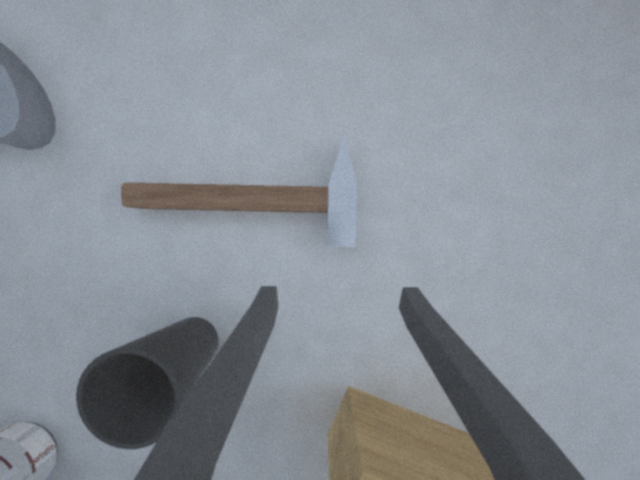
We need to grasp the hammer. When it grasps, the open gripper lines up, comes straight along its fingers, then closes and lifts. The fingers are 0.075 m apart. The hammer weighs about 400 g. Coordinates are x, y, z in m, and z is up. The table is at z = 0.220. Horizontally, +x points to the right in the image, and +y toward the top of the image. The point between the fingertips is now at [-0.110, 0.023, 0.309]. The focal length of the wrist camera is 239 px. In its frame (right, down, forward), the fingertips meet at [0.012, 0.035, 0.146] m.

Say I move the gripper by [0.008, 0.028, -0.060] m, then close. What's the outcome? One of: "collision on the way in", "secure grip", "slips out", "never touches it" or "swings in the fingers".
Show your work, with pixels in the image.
Open fingertips: [298, 244] and [386, 245]
Their height above the table: 0.029 m
Way in: clear.
Between the pads: nothing. They close 0.004 m short of it.
Answer: never touches it
